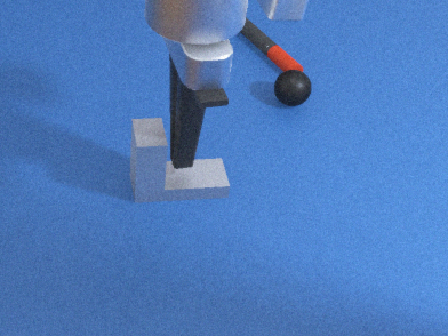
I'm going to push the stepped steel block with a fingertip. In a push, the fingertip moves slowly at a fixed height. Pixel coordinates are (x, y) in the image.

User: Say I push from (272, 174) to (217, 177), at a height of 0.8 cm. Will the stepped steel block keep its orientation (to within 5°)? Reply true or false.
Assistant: true
